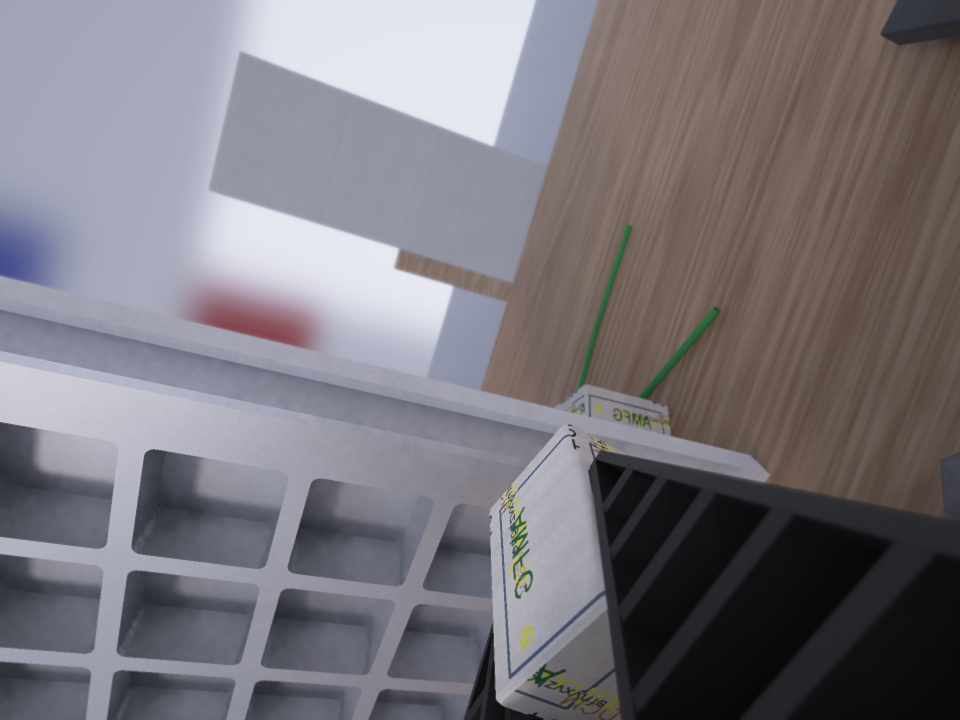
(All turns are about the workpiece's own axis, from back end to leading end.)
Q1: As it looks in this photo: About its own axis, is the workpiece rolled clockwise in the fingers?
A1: yes
